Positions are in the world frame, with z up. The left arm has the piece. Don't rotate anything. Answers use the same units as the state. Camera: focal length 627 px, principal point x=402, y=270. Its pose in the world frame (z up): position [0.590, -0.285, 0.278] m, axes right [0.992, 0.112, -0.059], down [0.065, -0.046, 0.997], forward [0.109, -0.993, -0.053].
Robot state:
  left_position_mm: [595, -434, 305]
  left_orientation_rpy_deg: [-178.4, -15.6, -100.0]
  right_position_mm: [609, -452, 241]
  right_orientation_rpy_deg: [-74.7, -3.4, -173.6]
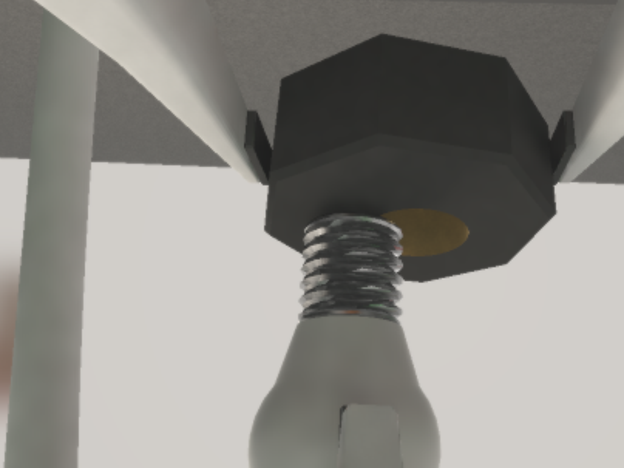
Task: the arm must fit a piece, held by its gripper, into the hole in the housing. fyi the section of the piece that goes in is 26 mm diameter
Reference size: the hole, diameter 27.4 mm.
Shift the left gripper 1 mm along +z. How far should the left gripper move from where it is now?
[0, 0, 1]
